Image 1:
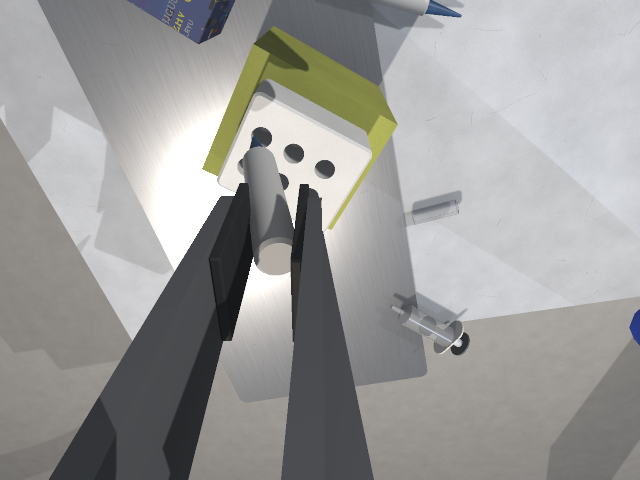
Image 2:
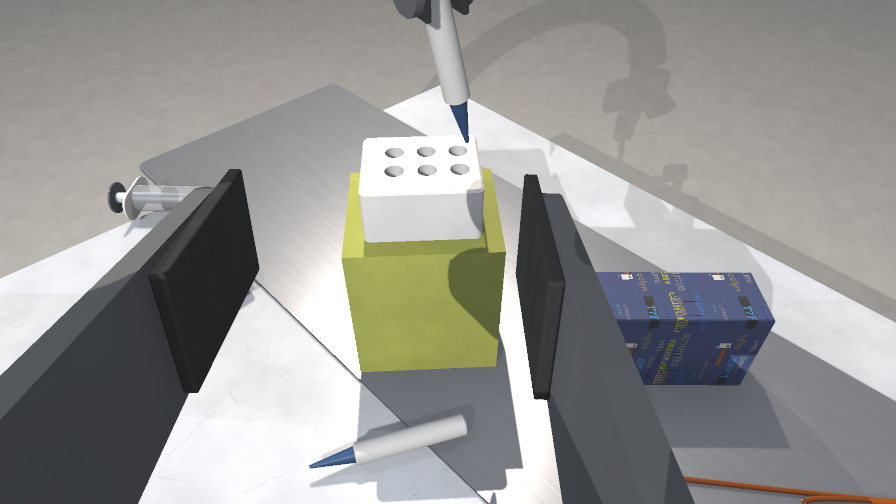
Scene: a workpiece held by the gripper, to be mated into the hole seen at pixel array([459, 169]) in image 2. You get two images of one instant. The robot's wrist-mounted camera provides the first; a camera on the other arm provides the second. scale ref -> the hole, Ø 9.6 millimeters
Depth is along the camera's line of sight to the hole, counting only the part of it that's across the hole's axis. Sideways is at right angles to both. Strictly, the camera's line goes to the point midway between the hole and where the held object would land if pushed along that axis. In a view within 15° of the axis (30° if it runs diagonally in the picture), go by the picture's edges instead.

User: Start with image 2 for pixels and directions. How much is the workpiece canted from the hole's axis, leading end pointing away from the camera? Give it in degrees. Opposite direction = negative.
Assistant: 4

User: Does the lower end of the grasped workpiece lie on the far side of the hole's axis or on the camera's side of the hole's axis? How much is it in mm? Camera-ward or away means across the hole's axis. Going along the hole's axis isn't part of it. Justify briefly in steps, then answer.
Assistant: Image 2: leading end at (467, 141), hole at (459, 169)
Image 1: leading end at (254, 138), hole at (261, 137)
Let g be the gap along the axis, d the offset away from image 2's camera, and s the offset to the right in image 2
s ≈ 3.2 mm
In image 2 it looks 12.5 mm out along the axis: 0.82 g + 0.58 d = 12.5
In image 1 it looks 1.4 mm out along the axis: 0.34 g + 0.93 d - 0.12 s = 1.4
Solving: g = 18.7 mm, d = -4.9 mm
Final answer: 4.9 mm to the camera's side

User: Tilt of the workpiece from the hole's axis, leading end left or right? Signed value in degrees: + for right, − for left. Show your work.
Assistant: Leading end at (467, 141)
50 mm back along its center line: (444, 43)
If it were straight, that would be at (469, 37)
The difference has a component of 24.6 px left
At about 2.46 px/mm, that's 24.6 / 2.46 = 10.0 mm
Its rear end leans asin(10.0 / 50) = 12° that way, so its leading end points right
Final answer: 12

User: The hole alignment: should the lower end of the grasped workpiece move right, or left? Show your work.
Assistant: Leading end at (467, 141), hole at (459, 169)
Gap along the axis ≈ 18.7 mm
Pushed straight in, it lands at (466, 174)
Its miss has a component of 6.5 px right
Scale that way ≈ 2.05 px/mm
Offset = 6.5 / 2.05 = 3.2 mm
Final answer: Left
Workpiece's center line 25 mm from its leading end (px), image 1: (259, 162)
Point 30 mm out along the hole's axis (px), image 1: (251, 161)
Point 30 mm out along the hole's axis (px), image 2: (460, 115)
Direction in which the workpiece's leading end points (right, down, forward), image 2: [0.20, 0.67, 0.72]
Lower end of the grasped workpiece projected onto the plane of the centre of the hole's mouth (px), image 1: (260, 124)

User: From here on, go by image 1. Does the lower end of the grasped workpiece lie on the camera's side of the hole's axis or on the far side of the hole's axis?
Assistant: Camera's side

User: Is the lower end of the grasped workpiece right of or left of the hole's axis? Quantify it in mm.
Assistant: 2.7 mm left

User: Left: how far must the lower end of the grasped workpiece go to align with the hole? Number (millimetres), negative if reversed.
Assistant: -2.7
